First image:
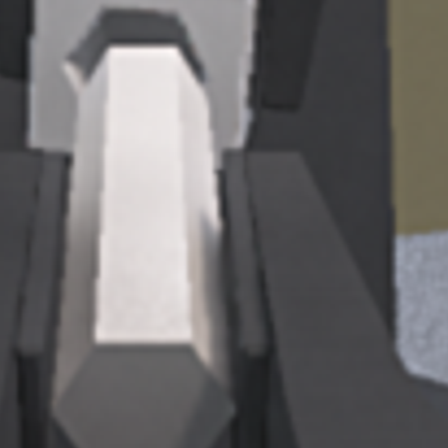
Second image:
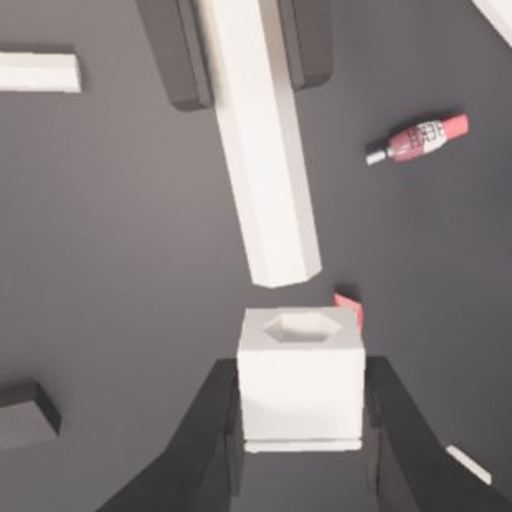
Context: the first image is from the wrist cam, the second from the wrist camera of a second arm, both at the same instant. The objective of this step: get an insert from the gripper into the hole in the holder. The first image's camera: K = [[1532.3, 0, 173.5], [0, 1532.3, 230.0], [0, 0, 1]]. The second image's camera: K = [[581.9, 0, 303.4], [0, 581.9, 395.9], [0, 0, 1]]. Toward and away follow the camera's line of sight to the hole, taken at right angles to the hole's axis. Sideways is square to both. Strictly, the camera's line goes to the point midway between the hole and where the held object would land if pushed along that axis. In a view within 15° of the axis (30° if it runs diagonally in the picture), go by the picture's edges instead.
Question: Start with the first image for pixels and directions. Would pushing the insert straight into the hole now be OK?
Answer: Not yet. Swing the insert's back end 10.5° left, pivoting on its tip. Roll it 3.8° clockwise, as seen from its back end. Move the insert 2 mm left and 2 mm farther from the camera. Then push it straight in.
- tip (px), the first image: (143, 99)
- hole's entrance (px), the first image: (136, 71)
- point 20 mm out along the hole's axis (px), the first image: (109, 120)
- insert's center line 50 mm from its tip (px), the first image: (143, 318)
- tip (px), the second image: (287, 276)
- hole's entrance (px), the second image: (300, 327)
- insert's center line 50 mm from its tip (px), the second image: (236, 10)
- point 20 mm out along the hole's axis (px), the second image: (299, 241)
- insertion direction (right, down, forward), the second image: [0.01, 0.86, 0.51]
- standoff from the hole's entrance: 12 mm
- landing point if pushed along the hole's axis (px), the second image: (289, 328)
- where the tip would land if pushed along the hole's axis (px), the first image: (157, 70)

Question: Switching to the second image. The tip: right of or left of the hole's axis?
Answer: left

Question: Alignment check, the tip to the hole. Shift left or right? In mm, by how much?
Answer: right, 3 mm

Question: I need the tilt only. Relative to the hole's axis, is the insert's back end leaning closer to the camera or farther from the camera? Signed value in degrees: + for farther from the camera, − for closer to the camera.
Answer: 5.4

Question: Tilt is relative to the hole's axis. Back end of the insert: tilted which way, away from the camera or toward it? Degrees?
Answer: Away from the camera, 5.4°
